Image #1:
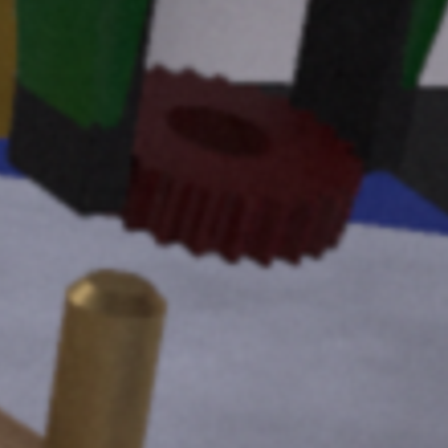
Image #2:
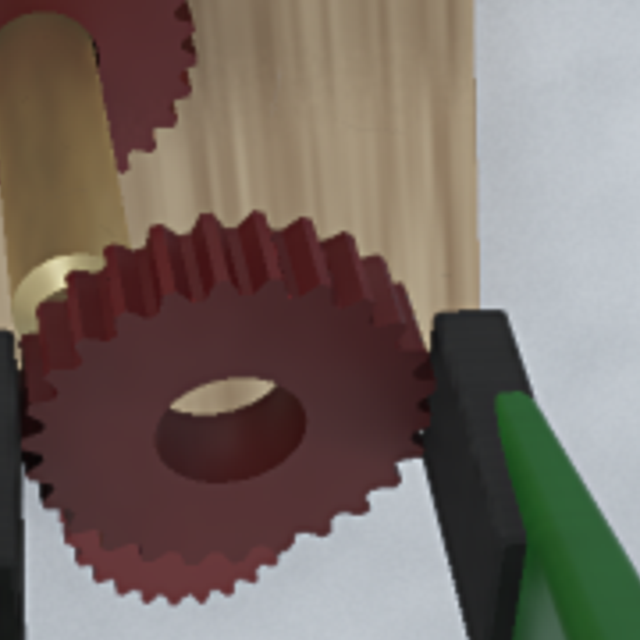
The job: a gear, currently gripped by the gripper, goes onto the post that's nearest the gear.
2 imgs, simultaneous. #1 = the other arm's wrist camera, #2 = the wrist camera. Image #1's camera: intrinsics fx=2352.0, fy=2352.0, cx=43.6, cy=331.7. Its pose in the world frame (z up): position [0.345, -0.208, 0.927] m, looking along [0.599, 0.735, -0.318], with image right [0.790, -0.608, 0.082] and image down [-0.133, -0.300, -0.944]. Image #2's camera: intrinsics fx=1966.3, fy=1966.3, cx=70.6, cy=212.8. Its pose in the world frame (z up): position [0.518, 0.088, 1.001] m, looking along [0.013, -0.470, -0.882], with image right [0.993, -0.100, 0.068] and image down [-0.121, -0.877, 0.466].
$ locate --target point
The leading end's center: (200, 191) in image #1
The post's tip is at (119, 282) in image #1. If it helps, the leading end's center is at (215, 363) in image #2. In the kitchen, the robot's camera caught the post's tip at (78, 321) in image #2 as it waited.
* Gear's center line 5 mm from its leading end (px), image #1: (211, 155)
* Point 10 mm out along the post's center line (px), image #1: (131, 203)
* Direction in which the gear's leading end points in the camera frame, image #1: [-0.24, 0.85, 0.47]
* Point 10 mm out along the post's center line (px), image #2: (87, 387)
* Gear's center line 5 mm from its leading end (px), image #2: (224, 404)
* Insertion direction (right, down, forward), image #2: [-0.08, -0.53, 0.84]
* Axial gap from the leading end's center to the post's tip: 10.0 mm
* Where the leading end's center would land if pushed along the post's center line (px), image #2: (200, 298)
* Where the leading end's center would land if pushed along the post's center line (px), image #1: (187, 268)

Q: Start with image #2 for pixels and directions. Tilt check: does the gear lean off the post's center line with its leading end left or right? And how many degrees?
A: 0 degrees

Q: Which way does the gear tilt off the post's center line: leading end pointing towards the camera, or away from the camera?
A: Towards

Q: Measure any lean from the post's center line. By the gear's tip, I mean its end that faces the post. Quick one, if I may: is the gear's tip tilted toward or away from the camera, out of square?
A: Toward

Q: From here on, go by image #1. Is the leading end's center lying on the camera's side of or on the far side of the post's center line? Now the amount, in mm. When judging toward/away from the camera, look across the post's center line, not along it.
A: Far side, 8.4 mm

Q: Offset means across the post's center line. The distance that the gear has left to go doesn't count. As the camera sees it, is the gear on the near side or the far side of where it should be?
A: the far side
